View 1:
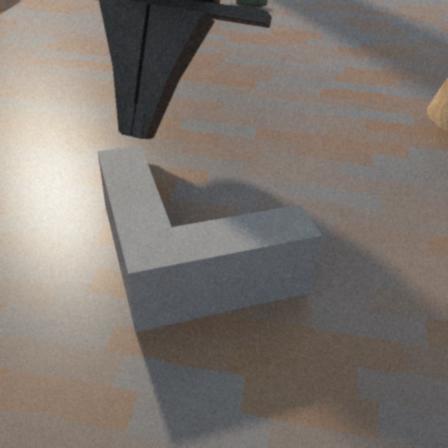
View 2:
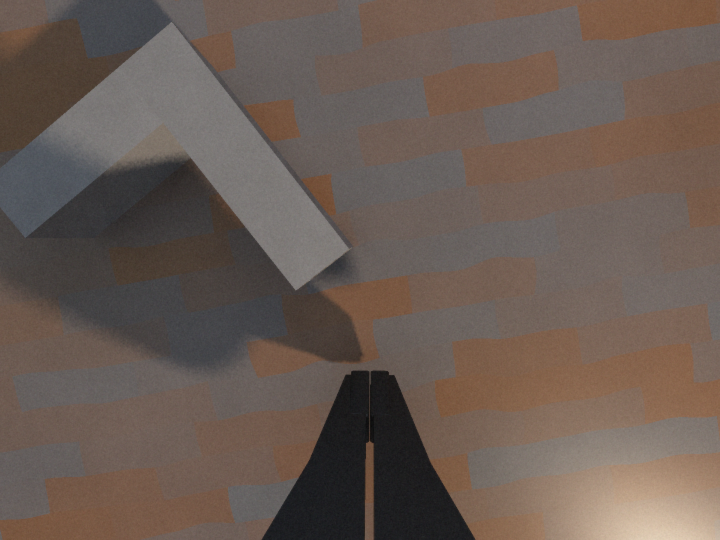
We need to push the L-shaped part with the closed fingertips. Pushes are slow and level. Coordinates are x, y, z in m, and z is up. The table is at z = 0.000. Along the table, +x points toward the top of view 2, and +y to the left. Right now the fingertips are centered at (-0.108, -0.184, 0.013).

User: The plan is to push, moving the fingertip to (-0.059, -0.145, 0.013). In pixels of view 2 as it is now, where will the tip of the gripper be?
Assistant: (255, 239)

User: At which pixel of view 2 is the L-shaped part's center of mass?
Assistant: (192, 165)

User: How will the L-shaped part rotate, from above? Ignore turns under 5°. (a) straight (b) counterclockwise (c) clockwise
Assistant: a

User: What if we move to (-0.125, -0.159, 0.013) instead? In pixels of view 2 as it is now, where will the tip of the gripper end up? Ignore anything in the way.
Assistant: (297, 434)
